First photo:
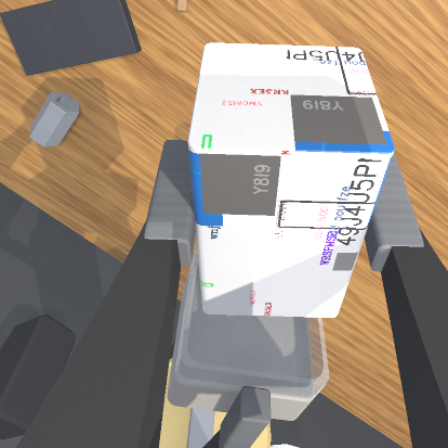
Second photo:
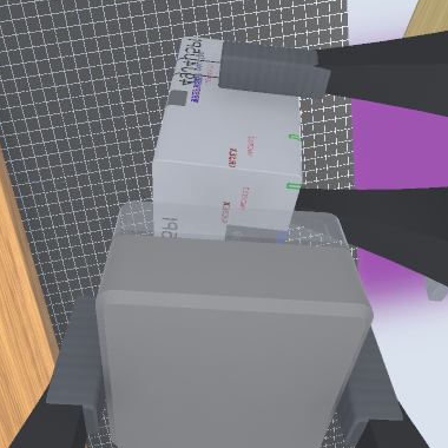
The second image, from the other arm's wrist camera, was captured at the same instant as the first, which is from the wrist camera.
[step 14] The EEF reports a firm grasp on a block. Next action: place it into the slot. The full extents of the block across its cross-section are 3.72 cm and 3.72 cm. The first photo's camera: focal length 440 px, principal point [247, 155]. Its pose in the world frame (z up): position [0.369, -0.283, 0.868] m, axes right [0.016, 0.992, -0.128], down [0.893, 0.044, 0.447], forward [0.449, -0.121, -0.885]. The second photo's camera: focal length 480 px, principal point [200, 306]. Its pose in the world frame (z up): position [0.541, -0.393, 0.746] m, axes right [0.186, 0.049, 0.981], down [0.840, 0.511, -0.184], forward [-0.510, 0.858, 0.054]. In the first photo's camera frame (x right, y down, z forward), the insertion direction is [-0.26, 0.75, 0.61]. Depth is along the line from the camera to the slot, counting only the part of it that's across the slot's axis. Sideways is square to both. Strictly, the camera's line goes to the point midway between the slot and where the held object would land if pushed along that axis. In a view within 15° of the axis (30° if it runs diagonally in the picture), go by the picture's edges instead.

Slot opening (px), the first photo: [257, 305]
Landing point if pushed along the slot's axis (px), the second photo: [222, 281]
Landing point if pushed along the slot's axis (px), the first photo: [247, 303]
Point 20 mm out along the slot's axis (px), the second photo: [220, 244]
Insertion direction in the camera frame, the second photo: [-0.01, 0.67, -0.74]
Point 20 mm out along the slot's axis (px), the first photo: [274, 271]
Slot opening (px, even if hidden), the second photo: [221, 292]
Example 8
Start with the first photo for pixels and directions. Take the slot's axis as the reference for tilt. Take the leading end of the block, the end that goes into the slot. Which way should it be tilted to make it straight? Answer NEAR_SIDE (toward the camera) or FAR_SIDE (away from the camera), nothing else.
NEAR_SIDE
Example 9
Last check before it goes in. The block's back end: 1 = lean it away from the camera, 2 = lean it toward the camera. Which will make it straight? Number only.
1
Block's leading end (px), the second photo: [220, 222]
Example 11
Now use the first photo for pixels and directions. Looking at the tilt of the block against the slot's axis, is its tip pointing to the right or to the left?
Right
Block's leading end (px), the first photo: [269, 257]
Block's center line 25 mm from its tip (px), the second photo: [226, 163]
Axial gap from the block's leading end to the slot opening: 26 mm
